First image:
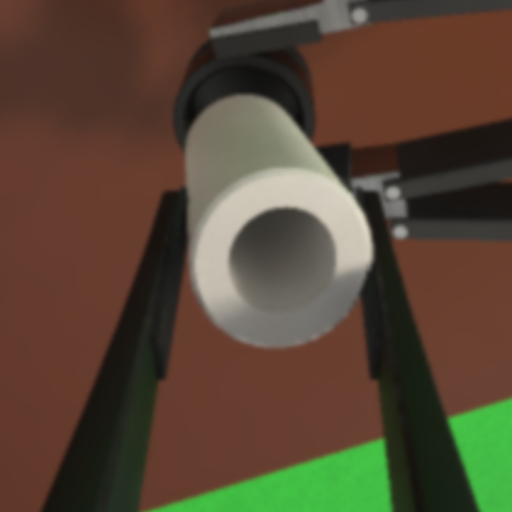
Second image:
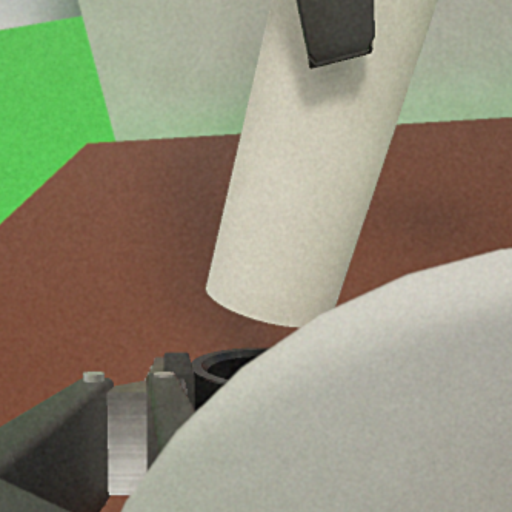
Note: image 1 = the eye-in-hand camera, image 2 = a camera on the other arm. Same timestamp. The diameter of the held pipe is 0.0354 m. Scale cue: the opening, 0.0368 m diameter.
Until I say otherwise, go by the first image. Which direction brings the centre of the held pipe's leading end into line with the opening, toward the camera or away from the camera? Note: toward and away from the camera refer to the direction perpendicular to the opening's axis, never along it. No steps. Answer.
Toward

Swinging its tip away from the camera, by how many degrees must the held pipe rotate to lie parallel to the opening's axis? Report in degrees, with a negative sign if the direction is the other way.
-15

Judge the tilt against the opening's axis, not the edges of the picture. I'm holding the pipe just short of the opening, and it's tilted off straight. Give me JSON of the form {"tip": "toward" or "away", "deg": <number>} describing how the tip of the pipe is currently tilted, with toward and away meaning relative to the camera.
{"tip": "away", "deg": 15}

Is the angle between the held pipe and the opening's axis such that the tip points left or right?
Left

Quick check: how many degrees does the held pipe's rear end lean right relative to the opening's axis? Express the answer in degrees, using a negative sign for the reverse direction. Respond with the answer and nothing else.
7

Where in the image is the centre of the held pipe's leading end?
(243, 151)

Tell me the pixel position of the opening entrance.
(244, 121)

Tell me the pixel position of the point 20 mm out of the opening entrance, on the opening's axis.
(240, 149)

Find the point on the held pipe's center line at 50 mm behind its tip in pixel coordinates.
(262, 203)

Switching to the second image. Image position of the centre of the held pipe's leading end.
(268, 301)

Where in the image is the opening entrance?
(271, 365)

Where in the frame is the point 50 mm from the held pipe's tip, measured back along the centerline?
(322, 107)

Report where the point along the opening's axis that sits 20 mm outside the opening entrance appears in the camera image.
(273, 295)

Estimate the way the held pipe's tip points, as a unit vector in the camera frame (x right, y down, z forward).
[-0.19, 0.88, 0.44]

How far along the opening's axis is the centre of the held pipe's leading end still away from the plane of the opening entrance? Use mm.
18.6 mm

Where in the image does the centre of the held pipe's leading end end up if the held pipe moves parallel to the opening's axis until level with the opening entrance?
(266, 365)

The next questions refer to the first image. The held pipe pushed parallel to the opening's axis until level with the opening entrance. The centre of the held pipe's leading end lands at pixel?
(246, 125)

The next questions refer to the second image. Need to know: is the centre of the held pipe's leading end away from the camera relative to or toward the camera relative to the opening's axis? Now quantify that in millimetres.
Toward, 0.8 mm
